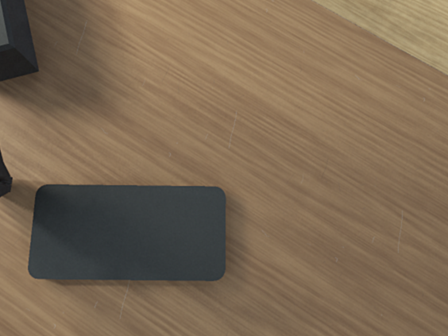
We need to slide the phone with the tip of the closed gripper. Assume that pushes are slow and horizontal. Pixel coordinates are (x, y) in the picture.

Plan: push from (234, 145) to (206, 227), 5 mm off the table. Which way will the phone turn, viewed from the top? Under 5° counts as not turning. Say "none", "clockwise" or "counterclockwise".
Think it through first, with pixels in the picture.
In the picture, it goes mostly down.
The center of mass is at (129, 231).
The push's line passes right of the center of mass.
Pushing down, right of the center of mass, turns it clockwise.
Answer: clockwise
